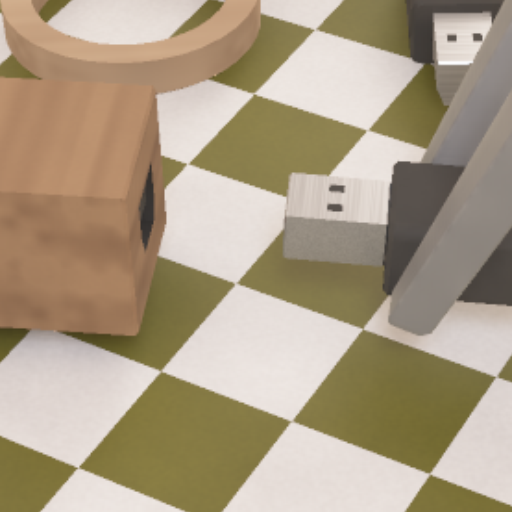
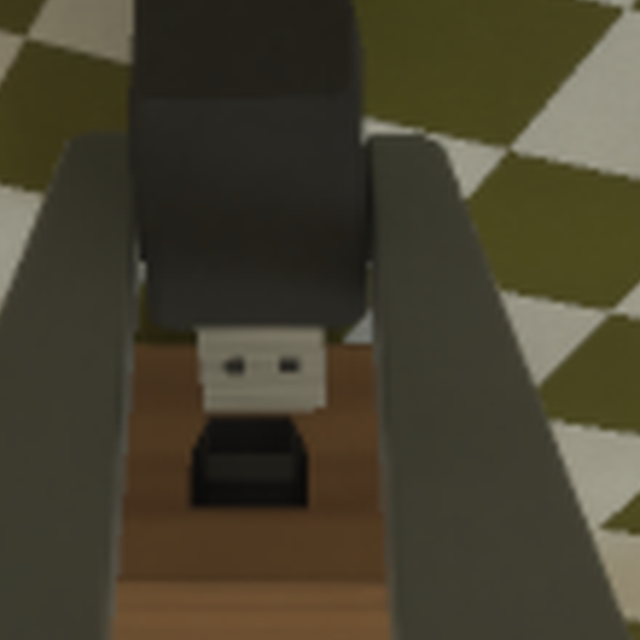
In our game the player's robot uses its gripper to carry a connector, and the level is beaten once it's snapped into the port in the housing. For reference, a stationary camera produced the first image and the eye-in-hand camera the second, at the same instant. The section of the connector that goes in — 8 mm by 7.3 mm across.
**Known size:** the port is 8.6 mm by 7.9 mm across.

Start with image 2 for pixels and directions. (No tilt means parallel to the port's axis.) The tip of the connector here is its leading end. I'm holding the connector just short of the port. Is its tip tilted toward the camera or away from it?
Toward the camera.
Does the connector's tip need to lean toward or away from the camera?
It needs to lean away from the camera.
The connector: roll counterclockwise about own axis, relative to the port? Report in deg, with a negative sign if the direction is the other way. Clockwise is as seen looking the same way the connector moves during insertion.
0
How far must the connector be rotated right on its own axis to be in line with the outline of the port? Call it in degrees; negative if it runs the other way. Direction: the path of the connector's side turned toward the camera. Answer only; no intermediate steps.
0
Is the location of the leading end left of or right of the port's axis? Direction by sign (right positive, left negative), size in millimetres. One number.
1.2
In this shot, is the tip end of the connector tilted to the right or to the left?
It's tilted to the right.
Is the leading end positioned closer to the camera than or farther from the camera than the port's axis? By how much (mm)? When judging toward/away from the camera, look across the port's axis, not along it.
Closer, 1.2 mm
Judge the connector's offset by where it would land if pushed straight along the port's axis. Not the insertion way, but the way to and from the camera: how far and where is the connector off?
1.2 mm too close to the camera
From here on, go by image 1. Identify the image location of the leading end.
(285, 218)
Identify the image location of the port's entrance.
(147, 210)
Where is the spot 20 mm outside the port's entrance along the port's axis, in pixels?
(315, 221)
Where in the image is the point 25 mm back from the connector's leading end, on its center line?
(499, 236)
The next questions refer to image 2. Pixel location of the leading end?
(265, 366)
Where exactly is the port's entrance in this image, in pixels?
(249, 462)
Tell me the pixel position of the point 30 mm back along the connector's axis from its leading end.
(245, 92)
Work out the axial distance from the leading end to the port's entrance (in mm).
16.7 mm
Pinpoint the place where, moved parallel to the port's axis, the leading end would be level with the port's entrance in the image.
(266, 475)
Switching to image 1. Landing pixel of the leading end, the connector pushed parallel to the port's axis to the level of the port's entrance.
(144, 209)
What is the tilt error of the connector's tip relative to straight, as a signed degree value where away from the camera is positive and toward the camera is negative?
-4°
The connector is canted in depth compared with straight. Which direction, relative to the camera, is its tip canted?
Toward the camera
